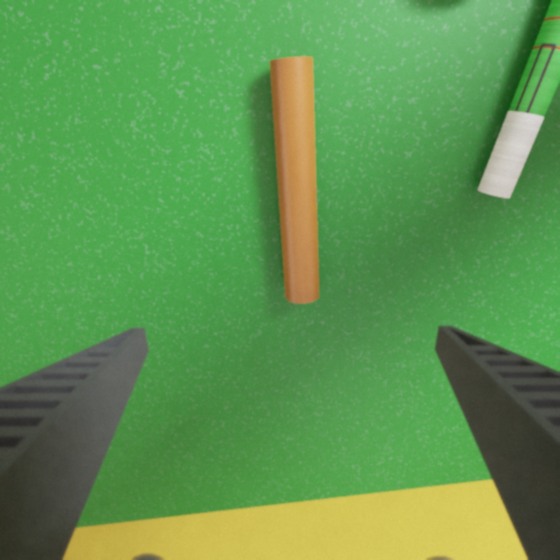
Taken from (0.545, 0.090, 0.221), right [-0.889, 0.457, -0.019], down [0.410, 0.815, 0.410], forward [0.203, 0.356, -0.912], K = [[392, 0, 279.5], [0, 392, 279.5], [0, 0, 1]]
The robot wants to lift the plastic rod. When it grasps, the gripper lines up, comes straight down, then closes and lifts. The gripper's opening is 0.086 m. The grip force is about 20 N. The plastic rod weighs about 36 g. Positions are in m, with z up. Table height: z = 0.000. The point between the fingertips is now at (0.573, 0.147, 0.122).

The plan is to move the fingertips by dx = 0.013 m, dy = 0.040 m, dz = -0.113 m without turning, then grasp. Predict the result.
It's held firmly, and lifts cleanly.

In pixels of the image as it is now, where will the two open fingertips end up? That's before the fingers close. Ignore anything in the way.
(228, 295) and (370, 294)

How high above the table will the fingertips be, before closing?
0.009 m

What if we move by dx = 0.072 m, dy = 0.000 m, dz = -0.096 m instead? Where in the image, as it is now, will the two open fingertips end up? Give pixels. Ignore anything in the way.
(98, 294) and (251, 292)

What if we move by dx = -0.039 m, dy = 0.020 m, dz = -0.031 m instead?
(292, 295) and (528, 293)
